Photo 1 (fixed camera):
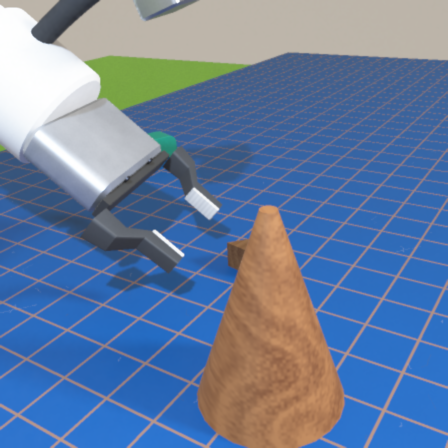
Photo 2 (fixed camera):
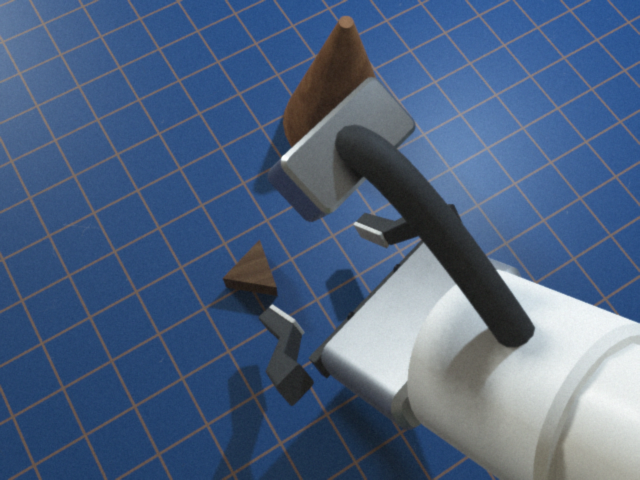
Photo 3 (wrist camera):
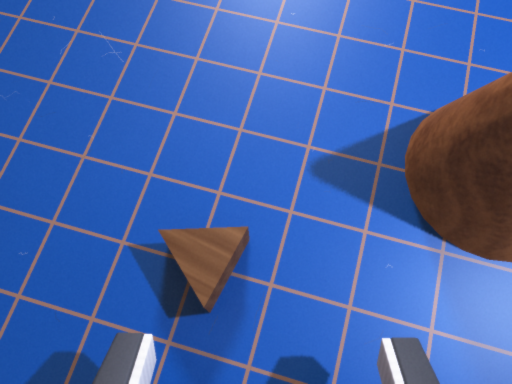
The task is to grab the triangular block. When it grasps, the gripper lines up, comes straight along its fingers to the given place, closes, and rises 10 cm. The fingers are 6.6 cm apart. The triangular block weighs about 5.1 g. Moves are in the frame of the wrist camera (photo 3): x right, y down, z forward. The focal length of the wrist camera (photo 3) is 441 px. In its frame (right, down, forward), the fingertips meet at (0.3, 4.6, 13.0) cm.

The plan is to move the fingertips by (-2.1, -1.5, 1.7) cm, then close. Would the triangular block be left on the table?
Yes.

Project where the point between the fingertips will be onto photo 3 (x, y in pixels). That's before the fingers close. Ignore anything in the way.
(202, 286)

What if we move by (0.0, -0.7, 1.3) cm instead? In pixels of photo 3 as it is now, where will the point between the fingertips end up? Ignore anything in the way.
(265, 313)

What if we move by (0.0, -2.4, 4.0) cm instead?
(265, 250)

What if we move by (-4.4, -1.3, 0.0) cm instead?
(117, 304)
